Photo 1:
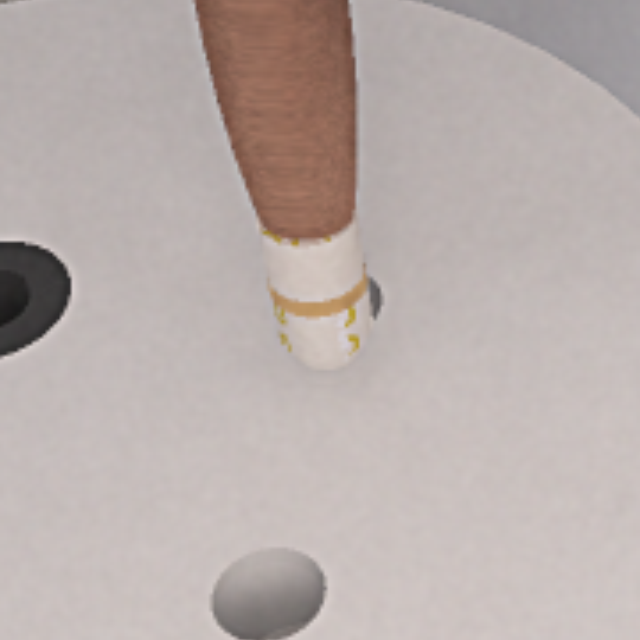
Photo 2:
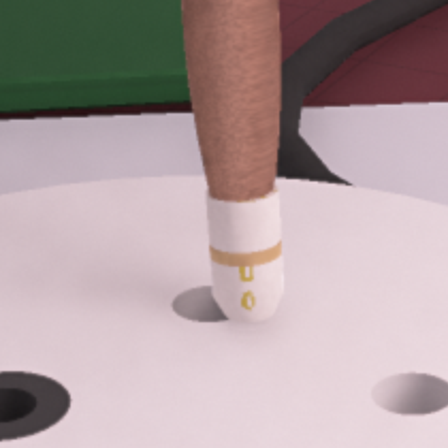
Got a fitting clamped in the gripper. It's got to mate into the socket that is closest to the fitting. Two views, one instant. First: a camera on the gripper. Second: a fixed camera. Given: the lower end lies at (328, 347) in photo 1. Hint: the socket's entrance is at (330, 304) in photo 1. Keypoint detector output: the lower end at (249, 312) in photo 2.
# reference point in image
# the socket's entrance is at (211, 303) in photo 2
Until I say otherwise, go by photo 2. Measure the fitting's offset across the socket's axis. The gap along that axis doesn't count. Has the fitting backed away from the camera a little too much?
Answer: No
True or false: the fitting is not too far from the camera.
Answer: True
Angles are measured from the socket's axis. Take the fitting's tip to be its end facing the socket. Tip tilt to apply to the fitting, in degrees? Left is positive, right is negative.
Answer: +2°
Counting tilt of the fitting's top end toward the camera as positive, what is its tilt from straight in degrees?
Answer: -5°
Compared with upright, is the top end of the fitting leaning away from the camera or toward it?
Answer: away
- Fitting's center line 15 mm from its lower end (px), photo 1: (300, 177)
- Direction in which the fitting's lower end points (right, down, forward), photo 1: [0.00, 0.67, 0.74]
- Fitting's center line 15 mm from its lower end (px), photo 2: (240, 159)
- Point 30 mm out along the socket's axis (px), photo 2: (199, 1)
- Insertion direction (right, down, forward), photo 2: [0.00, 0.89, 0.45]
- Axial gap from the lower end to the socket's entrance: 0 mm
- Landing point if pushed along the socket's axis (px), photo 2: (249, 316)
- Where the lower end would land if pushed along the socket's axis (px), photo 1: (329, 351)
